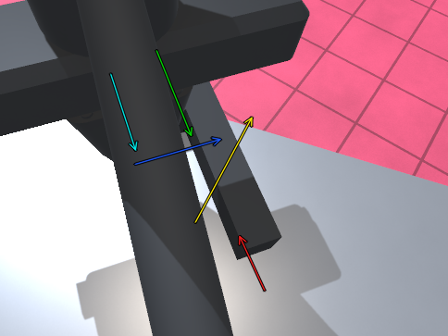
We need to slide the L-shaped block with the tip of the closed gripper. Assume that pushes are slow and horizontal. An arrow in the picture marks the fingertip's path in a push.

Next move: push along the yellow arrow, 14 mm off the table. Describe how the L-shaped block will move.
It slides, and turns counterclockwise by about 55° (seen from above).
